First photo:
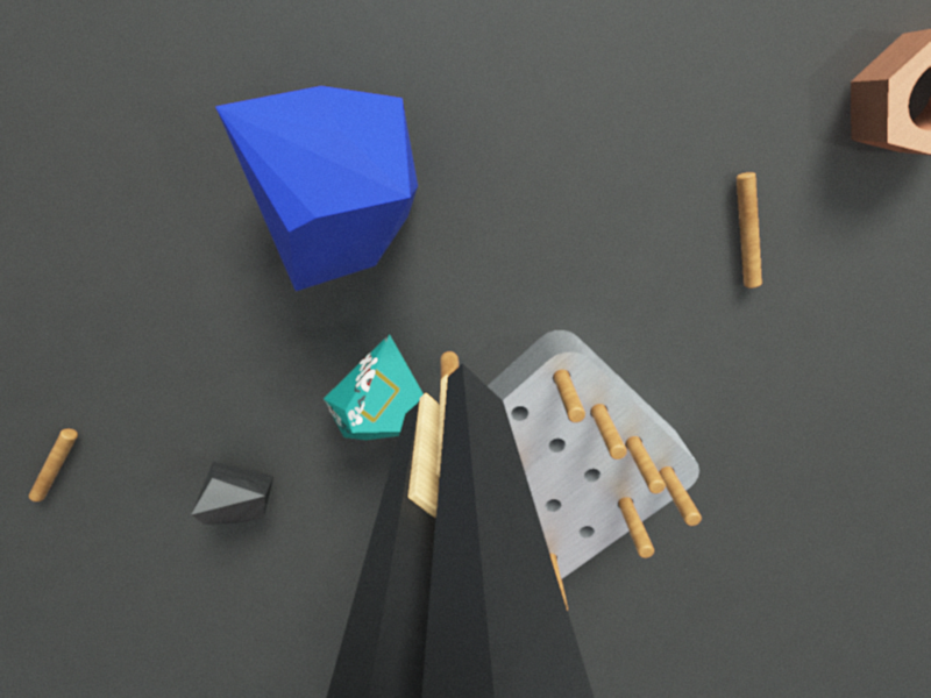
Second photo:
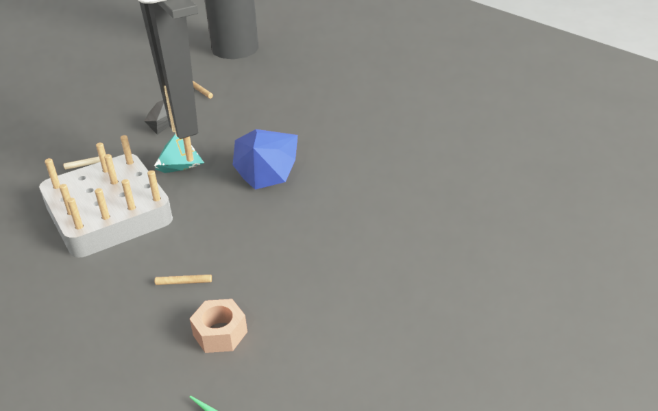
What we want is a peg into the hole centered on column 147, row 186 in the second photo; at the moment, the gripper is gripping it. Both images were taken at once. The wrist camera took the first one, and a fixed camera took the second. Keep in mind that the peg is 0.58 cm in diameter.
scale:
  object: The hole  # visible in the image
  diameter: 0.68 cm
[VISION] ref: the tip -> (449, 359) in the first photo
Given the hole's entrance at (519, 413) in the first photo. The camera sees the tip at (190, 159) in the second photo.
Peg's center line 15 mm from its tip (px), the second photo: (187, 145)
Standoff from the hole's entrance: 13.0 mm
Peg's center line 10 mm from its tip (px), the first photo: (449, 372)
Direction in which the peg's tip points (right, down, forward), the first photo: [-0.05, -0.40, 0.92]
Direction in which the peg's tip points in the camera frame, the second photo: [0.01, 0.77, 0.64]
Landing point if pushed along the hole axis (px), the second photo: (192, 172)
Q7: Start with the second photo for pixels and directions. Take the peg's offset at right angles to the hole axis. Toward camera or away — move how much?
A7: 7.9 mm toward the camera.
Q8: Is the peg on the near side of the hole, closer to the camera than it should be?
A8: No
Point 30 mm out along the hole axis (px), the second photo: (140, 156)
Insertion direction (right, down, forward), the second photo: [0.02, 0.79, 0.62]
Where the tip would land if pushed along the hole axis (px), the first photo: (449, 343)
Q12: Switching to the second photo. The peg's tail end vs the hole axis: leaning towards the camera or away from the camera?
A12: Towards
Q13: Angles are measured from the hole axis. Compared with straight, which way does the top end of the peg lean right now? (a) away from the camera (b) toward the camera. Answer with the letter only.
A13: b
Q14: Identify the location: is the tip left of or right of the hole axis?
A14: Right
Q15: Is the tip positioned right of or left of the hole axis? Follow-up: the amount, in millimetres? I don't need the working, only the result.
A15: 38.6 mm right
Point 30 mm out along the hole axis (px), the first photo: (530, 462)
